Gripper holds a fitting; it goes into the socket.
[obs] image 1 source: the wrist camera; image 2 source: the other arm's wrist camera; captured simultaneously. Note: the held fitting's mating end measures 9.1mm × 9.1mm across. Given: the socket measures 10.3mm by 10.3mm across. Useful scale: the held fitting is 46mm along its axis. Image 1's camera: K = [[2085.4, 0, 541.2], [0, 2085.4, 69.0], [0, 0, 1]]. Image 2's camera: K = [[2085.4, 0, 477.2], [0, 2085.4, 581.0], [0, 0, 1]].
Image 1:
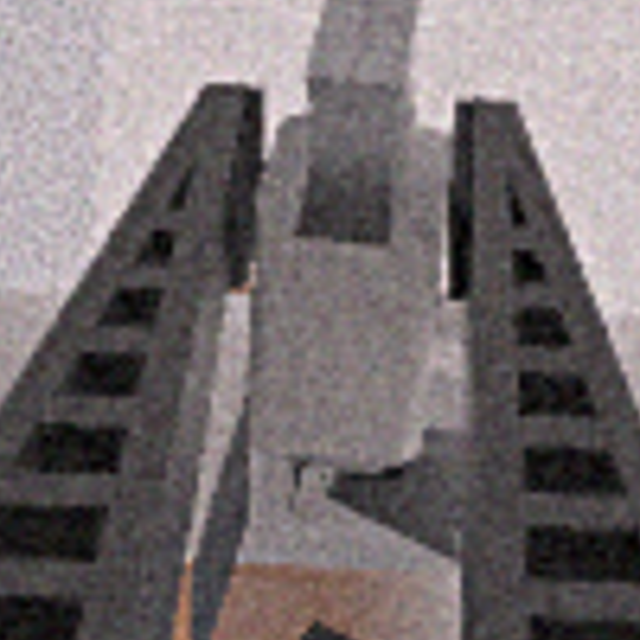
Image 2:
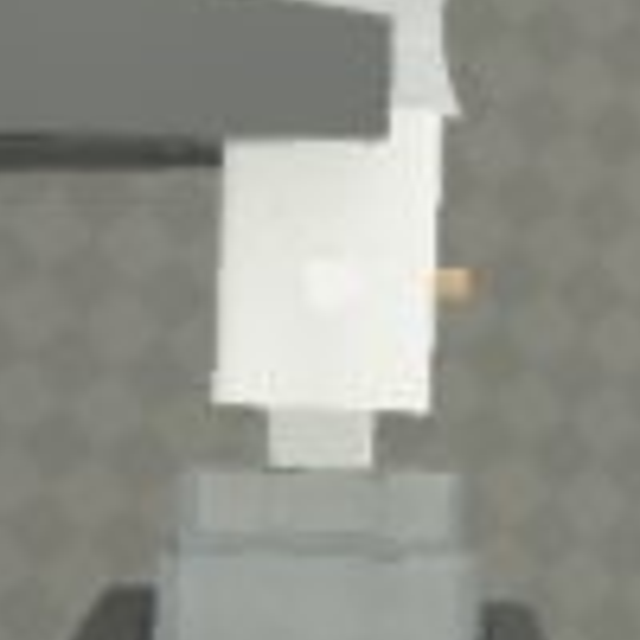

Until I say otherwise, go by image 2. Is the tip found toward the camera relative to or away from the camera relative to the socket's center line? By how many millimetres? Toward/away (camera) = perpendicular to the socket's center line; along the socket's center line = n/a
1.4 mm away
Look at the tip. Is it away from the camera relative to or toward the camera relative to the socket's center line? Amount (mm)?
1.4 mm away
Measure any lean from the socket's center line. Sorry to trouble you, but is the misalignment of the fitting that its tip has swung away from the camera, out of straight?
Yes
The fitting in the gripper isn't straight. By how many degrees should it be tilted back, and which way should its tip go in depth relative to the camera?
2°, tip toward the camera
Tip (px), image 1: (338, 438)
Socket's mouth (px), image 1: (353, 440)
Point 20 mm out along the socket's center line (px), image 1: (358, 271)
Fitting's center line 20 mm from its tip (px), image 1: (350, 269)
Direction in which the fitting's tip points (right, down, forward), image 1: [-0.10, 0.86, 0.50]
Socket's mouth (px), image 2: (323, 471)
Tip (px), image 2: (317, 465)
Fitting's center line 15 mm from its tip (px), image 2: (324, 295)
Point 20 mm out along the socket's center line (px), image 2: (332, 242)
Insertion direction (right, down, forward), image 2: [-0.04, 1.00, 0.08]
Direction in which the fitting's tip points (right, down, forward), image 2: [-0.05, 0.99, 0.12]
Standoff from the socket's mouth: 0.5 mm
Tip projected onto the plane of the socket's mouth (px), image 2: (317, 471)
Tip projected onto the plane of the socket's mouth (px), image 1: (338, 442)
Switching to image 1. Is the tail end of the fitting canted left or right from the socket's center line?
Right
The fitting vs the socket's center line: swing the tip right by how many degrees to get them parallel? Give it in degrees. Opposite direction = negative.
+2
